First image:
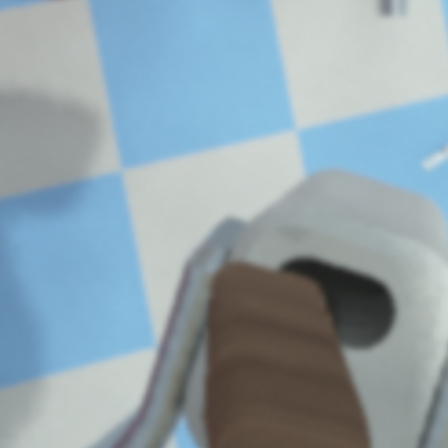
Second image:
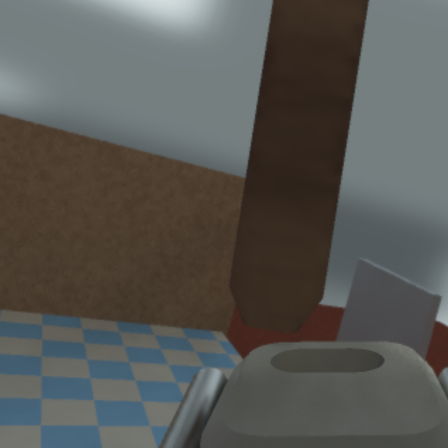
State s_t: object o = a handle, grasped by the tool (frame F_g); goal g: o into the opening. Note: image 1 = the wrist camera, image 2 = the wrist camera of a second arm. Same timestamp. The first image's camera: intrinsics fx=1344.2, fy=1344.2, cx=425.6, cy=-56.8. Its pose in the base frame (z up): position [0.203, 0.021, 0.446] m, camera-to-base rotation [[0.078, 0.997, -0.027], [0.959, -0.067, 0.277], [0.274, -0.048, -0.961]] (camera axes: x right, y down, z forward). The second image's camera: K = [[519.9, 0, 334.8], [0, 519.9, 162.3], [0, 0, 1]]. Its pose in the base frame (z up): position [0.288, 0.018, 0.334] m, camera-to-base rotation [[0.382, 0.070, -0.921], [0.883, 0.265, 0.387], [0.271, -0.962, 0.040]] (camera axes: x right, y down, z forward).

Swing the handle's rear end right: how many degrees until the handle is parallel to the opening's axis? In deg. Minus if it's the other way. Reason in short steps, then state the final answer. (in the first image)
Leading end at [265, 288]
30 mm back along its center line: [278, 369]
If it were straight, that would be at [217, 348]
The difference has a component of 60.6 px right
At about 13.54 px/mm, that's 60.6 / 13.54 = 4.5 mm
Its rear end leans asin(4.5 / 30) = 9° that way, so its leading end points left
Answer: -9

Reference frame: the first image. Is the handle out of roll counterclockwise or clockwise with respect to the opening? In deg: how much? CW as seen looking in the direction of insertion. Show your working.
Across its leading end, its midline runs from [232, 279] to [297, 296]
Matched to the opening, that would run from [232, 278] to [297, 297]
So it's rolled about 2° counterclockwise
Answer: counterclockwise, 2°

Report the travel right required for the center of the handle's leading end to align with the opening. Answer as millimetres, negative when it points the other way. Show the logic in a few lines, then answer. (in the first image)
Leading end at [265, 288], opening at [331, 303]
Gap along the axis ≈ 3.9 mm
Pushed straight in, it lands at [270, 282]
Its miss has a component of 62.0 px left
Scale that way ≈ 10.12 px/mm
Offset = 62.0 / 10.12 = 6.1 mm
Answer: 6.1

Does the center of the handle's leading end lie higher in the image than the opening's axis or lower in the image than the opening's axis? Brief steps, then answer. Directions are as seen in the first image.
Leading end at [265, 288], opening at [331, 303]
Gap along the axis ≈ 3.9 mm
Pushed straight in, it lands at [270, 282]
Its miss has a component of 20.8 px toward the top of the picture
Scale that way ≈ 10.34 px/mm
Offset = 20.8 / 10.34 = 2.0 mm
Answer: higher

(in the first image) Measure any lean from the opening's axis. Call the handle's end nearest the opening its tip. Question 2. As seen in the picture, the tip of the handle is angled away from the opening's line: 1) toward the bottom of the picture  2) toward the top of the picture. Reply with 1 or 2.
2
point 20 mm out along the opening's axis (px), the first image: [315, 341]
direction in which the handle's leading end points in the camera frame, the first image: [-0.15, 0.05, 0.99]
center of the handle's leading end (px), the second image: [270, 325]
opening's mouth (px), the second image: [327, 359]
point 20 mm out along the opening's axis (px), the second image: [326, 184]
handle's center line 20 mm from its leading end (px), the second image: [297, 152]
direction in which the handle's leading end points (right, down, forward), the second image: [-0.15, 0.99, 0.00]
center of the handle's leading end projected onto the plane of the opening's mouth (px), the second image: [271, 360]

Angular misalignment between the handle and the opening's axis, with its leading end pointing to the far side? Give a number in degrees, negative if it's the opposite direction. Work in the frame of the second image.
1

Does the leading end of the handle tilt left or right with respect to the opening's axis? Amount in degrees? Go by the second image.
left, 9°

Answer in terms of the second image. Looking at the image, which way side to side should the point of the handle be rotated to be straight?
Right

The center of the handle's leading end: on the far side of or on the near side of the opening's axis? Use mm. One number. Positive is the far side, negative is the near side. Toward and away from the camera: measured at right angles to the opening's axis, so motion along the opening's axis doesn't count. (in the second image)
0.5
